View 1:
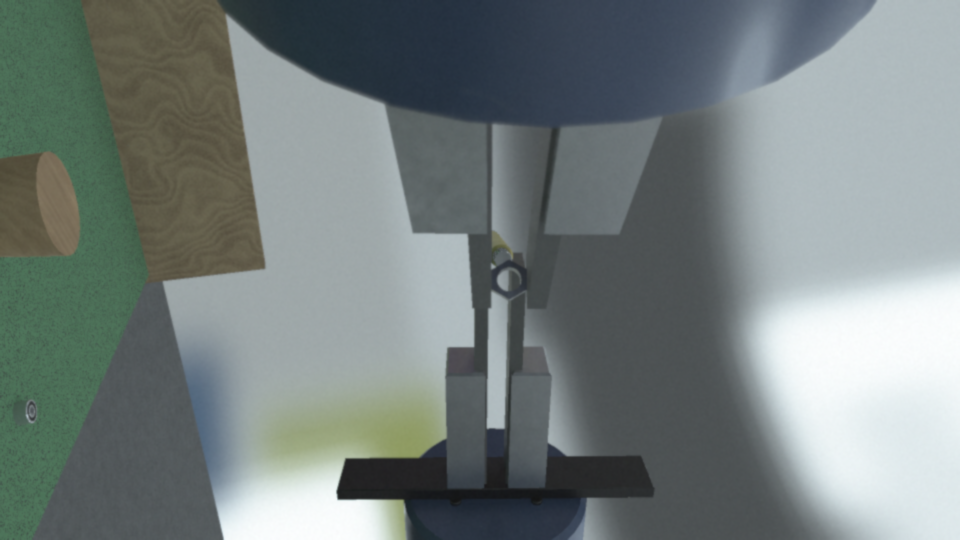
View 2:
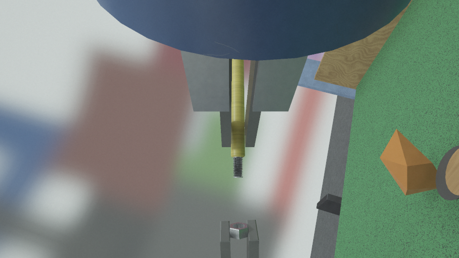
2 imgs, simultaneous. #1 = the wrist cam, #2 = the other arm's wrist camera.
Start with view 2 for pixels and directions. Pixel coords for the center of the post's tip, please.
(238, 177)

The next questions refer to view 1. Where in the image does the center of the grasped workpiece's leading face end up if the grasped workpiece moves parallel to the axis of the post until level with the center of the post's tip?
(503, 270)

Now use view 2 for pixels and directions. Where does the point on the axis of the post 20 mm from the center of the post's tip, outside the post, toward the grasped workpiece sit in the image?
(238, 213)

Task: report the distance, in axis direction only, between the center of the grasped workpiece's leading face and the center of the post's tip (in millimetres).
25.9 mm

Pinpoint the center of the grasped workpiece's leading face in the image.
(238, 225)

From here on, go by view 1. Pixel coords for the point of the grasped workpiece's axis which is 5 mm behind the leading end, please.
(509, 279)

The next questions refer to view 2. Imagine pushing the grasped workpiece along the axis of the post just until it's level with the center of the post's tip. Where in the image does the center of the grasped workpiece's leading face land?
(238, 177)

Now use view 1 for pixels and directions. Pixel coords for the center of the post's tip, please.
(503, 259)

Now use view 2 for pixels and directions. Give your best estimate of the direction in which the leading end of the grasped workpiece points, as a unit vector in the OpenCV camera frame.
[-0.03, -1.00, -0.06]

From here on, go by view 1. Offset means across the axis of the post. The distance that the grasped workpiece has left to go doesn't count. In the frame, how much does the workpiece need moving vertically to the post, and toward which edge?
3.5 mm, toward the top edge

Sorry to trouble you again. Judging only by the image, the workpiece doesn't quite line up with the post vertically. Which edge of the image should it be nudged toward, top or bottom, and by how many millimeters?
Top, 3.5 mm

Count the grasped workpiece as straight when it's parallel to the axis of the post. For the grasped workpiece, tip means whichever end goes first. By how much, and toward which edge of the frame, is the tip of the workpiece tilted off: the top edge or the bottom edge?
15° toward the bottom edge

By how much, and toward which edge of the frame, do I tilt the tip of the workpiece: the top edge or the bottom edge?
15° toward the top edge

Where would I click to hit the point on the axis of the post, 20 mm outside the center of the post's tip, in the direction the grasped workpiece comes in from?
(507, 266)

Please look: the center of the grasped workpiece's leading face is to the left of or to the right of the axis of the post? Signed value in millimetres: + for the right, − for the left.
0.0

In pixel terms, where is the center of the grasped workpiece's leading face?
(508, 281)
